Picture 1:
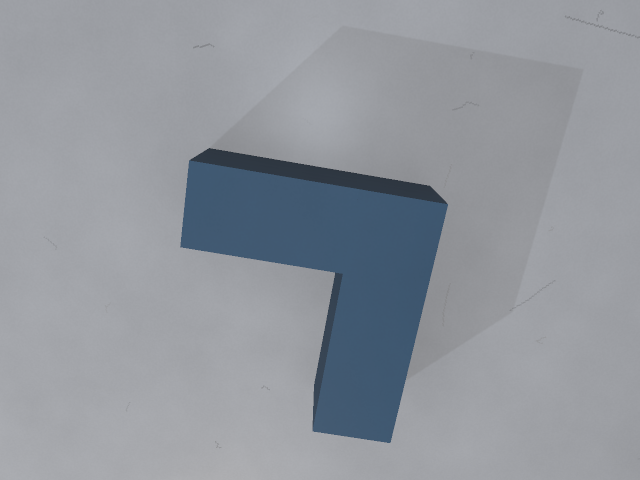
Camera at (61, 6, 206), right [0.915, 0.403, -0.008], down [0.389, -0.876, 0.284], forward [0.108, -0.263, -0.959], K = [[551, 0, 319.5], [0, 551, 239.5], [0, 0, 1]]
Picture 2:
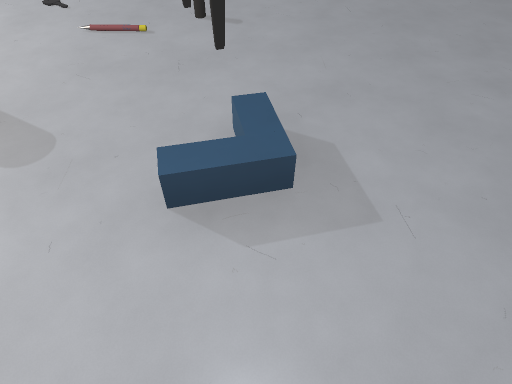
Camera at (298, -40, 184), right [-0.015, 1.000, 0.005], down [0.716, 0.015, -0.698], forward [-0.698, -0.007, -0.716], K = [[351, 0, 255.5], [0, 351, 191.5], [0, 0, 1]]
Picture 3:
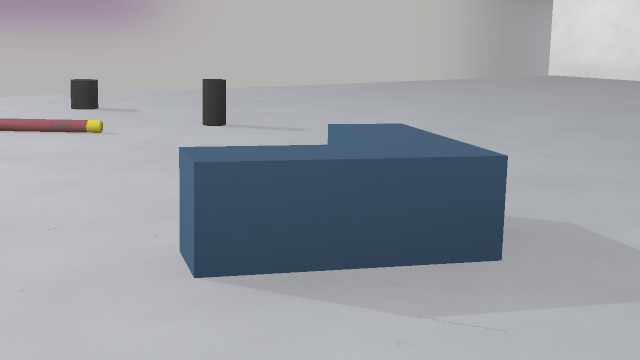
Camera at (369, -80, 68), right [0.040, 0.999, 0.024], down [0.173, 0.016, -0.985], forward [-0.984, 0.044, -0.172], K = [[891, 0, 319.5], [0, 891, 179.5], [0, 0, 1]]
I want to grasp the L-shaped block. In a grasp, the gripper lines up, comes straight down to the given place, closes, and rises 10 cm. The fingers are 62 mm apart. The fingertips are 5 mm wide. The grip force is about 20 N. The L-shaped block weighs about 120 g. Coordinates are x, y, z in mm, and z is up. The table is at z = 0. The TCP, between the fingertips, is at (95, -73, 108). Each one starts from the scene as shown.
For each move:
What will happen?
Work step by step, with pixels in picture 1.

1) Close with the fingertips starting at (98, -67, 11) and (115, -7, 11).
Open fingertips: (335, 300) and (448, 176)
Their height above the table: 11 mm
Way in: a finger hits the L-shaped block at (340, 325).
Answer: A finger hits the L-shaped block on the way in.

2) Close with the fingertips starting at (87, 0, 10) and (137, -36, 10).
Open fingertips: (385, 123) and (465, 267)
Their height above the table: 10 mm
Way in: clear.
The fingers overlap it by 21 mm from their tips.
They meet a corner or a slope.
That's too steep for friction to hold.
Answer: It slips out as the fingers close.

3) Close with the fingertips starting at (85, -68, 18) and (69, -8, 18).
Open fingertips: (303, 295) and (329, 125)
Their height above the table: 18 mm
Way in: clear.
The fingers overlap it by 14 mm from their tips.
Width at the pads: 28 mm
Once gripped, the pads press on it head-on.
Weight: about 120 g
Center of mass: (336, 271), 23 mm horizontally from the middle of where it's gripped
The pads can hold that.
Answer: It's held firmly, and lifts cleanly.

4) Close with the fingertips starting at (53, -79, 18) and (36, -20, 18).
Open fingertips: (209, 289) and (226, 118)
Their height above the table: 18 mm
Way in: clear.
The fingers overlap it by 13 mm from their tips.
Width at the pads: 28 mm
Once gripped, the pads press on it head-on.
Weight: about 120 g
Center of mass: (336, 271), 49 mm horizontally from the middle of where it's gripped
The pads can hold that.
Answer: It's held firmly, and lifts cleanly.

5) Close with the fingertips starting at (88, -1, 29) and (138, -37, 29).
Open fingertips: (394, 132) and (480, 289)
Their height above the table: 29 mm
Way in: clear.
The fingers overlap it by 3 mm from their tips.
They meet a corner or a slope.
That's too steep for friction to hold.
Answer: It slips out as the fingers close.

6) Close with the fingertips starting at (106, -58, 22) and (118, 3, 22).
Open fingertips: (367, 297) and (478, 157)
Their height above the table: 22 mm
Way in: a finger hits the L-shaped block at (373, 311).
Answer: A finger hits the L-shaped block on the way in.
